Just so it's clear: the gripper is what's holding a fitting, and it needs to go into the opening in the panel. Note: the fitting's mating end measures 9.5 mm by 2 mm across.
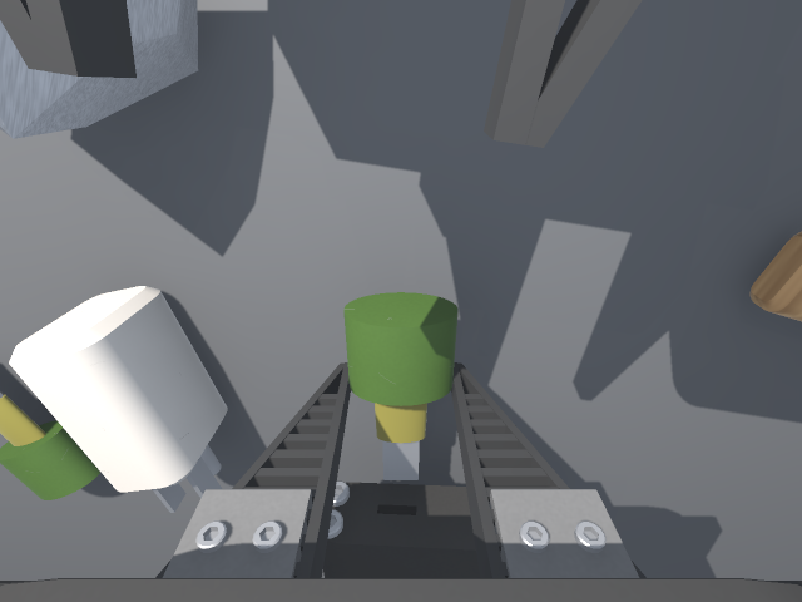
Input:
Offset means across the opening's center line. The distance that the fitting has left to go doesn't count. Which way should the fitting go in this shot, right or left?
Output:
It should go left.
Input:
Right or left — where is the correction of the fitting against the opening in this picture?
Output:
Left
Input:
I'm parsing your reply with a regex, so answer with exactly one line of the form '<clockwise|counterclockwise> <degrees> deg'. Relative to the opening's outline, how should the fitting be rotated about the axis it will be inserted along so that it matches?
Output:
clockwise 3.7 deg
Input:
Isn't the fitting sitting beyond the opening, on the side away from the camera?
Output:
Yes
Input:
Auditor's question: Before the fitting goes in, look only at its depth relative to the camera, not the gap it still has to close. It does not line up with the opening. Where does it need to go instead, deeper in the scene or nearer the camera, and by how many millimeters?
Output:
Nearer the camera, 8 mm
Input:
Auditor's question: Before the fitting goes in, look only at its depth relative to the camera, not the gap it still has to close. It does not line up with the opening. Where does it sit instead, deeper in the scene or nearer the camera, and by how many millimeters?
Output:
Deeper in the scene, 8 mm
